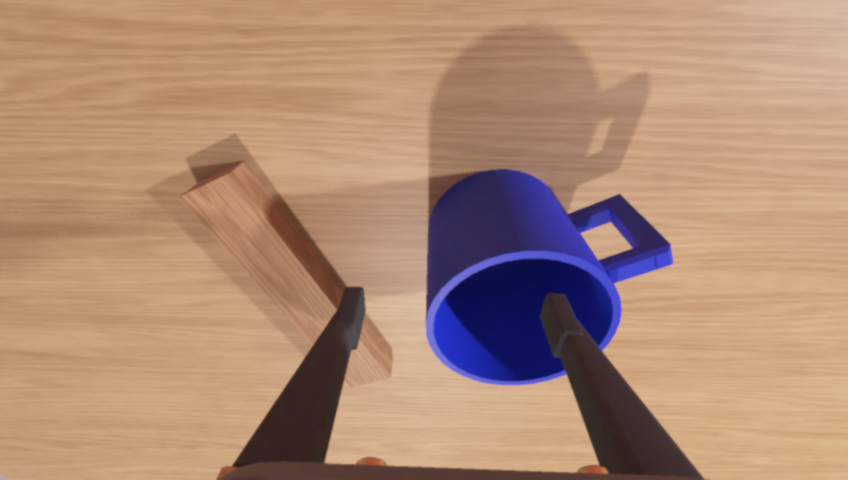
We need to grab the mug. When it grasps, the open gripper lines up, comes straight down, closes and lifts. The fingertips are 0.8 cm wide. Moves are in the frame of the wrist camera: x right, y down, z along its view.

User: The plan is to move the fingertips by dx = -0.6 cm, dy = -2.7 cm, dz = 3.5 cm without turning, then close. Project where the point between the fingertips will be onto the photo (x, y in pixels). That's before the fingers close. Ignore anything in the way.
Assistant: [431, 224]

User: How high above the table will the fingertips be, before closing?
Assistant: 6.5 cm

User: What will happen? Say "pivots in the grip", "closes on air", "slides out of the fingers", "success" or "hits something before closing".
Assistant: hits something before closing

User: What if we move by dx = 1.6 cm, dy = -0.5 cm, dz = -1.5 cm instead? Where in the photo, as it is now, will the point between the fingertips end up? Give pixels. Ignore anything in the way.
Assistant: [517, 293]

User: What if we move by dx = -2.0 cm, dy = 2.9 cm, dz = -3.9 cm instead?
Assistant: [374, 474]

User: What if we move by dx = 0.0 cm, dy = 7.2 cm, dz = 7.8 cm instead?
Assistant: [441, 407]

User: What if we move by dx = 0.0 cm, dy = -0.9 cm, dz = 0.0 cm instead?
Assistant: [453, 272]

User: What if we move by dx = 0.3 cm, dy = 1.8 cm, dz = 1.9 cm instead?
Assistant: [457, 339]

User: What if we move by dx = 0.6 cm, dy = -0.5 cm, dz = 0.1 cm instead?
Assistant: [473, 286]

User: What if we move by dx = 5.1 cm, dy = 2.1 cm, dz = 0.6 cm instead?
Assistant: [602, 359]

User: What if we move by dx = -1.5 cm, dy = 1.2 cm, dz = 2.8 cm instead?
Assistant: [411, 320]
